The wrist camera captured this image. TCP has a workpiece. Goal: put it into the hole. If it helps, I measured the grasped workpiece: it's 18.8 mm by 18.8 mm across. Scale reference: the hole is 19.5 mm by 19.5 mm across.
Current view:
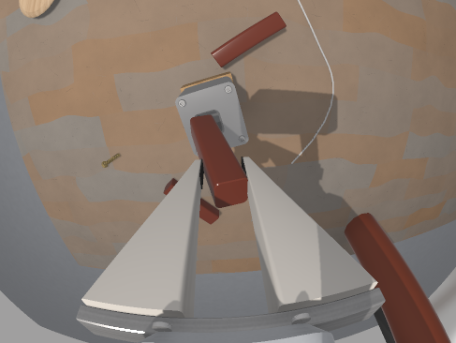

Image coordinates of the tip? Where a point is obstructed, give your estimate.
(202, 126)
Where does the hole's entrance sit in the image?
(208, 124)
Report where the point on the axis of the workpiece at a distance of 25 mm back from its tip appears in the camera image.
(208, 141)
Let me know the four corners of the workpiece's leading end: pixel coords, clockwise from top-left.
(190, 117), (212, 114), (213, 133), (192, 137)
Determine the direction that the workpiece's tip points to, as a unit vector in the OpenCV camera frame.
[-0.28, -0.58, 0.77]
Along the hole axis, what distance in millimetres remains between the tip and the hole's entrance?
Unclear at this size: about 0 to 7 mm. A closer look would settle it.
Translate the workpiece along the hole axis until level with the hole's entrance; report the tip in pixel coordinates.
(202, 124)
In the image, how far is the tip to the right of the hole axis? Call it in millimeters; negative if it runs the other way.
-5.3
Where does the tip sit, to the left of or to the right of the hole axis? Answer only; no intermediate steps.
Left
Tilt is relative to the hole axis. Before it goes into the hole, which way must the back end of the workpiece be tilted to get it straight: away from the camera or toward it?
The back end must be tilted 7° toward the camera.
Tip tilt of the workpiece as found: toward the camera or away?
As found, the tip is tilted 7° toward the camera.
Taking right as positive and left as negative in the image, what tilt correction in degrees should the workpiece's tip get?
16°
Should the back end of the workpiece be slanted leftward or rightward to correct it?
It should be slanted leftward.
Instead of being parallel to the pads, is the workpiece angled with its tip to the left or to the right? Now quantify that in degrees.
14° left
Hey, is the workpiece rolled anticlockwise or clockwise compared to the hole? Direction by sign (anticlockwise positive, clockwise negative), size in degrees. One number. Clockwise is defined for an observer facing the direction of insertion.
-13
